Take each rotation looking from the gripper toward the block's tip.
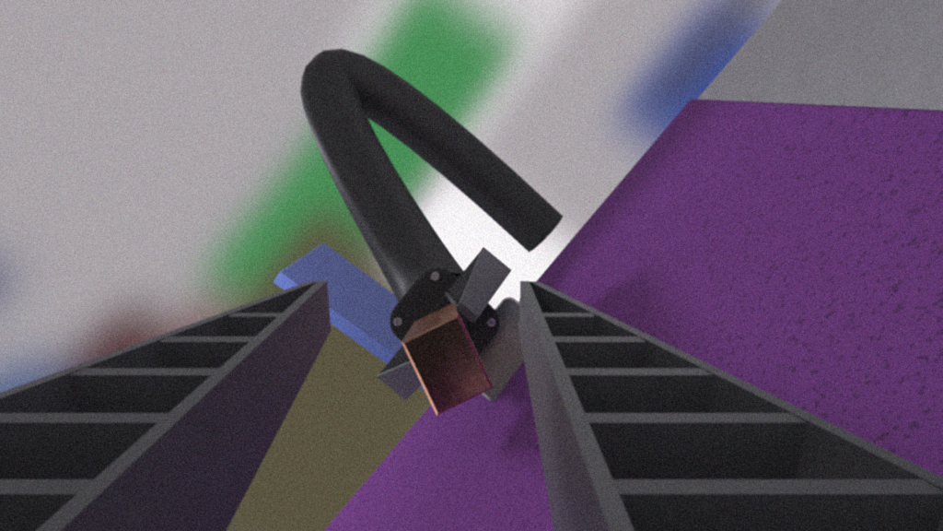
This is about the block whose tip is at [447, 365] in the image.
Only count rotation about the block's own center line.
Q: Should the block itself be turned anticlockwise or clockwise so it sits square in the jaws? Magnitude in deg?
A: 25 deg clockwise

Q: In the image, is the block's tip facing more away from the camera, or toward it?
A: toward
